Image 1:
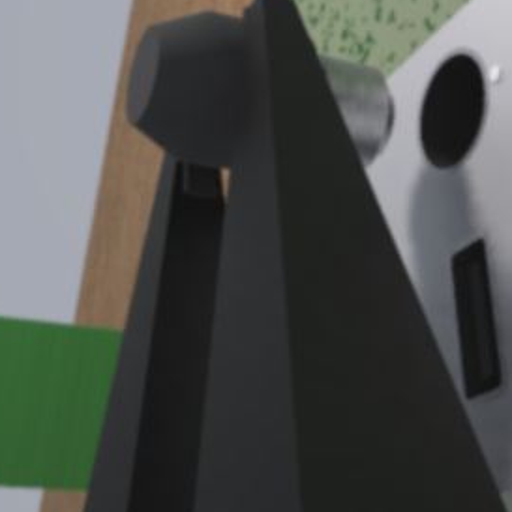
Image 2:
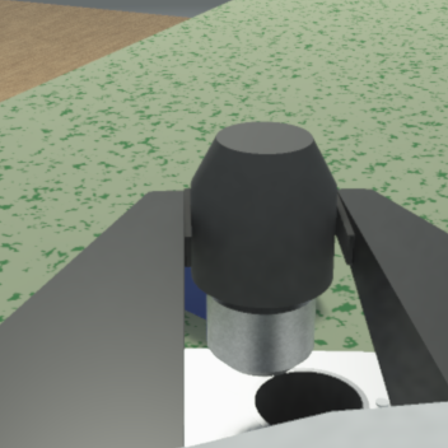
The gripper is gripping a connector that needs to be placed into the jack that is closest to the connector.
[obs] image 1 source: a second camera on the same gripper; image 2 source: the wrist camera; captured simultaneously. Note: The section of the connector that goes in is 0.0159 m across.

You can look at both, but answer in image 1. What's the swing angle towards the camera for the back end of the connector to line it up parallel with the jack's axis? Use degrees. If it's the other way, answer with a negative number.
0.0
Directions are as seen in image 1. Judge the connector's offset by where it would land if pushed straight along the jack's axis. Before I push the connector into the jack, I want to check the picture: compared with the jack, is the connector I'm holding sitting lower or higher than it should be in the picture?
lower
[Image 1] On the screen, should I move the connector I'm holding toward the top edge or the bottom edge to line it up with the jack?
top
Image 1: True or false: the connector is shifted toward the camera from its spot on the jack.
False
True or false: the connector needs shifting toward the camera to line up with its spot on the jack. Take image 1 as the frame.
True
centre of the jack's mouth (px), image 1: (451, 110)
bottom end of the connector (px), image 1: (374, 123)
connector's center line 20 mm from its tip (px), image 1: (246, 96)
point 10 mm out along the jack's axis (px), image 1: (389, 97)
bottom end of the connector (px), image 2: (260, 355)
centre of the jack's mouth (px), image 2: (308, 402)
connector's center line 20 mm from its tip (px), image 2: (262, 234)
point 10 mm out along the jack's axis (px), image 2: (310, 345)
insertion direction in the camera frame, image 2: [0.01, 0.94, 0.33]
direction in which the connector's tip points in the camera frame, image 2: [0.01, 0.94, 0.33]
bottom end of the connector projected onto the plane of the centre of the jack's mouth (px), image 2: (259, 401)
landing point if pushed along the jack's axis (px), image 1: (423, 133)
